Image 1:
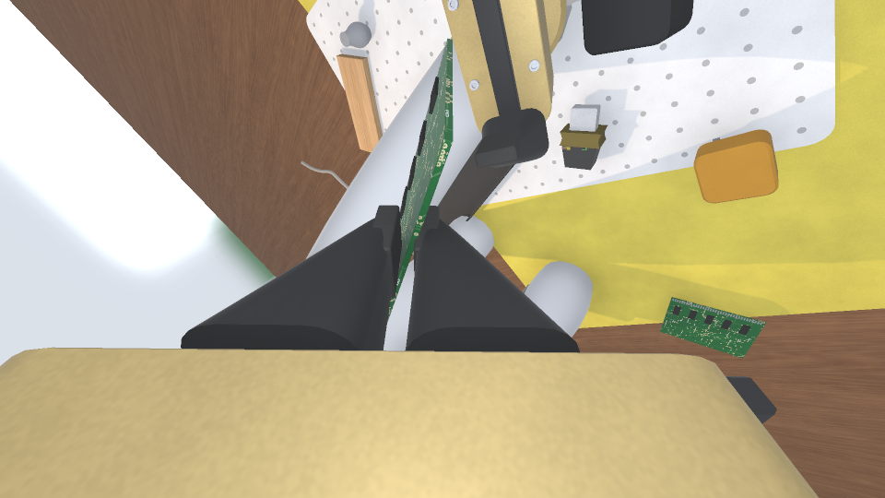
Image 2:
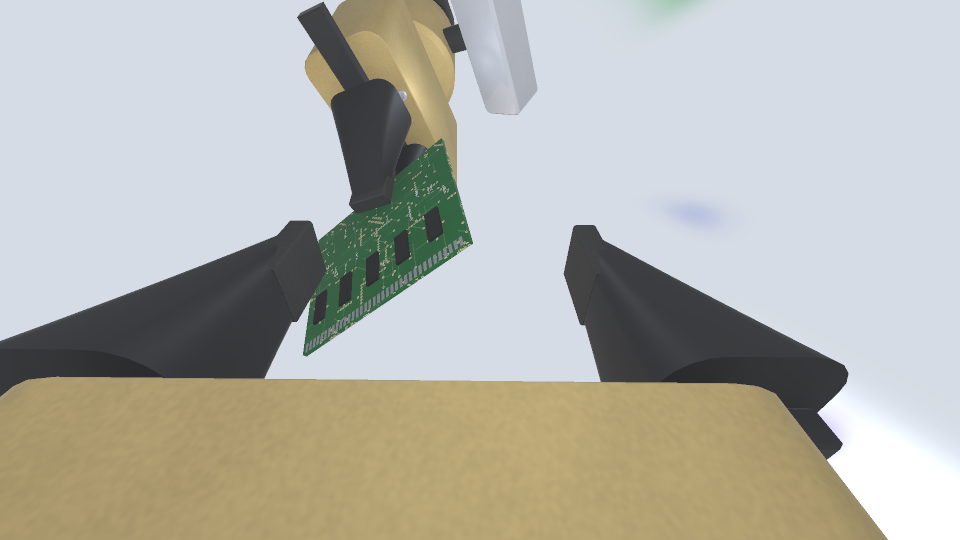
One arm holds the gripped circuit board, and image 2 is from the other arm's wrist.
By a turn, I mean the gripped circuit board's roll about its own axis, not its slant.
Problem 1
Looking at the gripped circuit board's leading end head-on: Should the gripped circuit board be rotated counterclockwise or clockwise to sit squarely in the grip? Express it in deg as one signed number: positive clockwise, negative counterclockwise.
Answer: +15.8
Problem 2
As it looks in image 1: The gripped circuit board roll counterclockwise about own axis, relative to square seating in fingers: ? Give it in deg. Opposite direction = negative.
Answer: -15.8
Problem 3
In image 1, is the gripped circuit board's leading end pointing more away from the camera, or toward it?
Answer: away
